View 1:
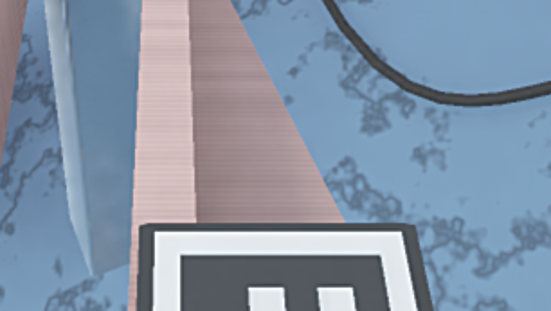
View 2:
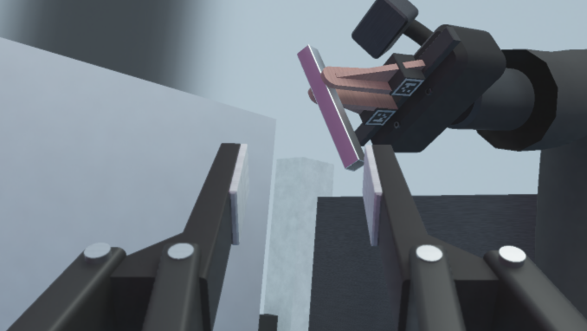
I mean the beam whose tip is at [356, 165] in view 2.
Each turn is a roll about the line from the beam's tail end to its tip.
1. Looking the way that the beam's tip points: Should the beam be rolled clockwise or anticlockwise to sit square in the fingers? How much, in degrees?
Clockwise, 22 degrees
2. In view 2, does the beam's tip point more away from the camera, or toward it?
Toward
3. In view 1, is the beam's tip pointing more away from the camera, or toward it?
Away
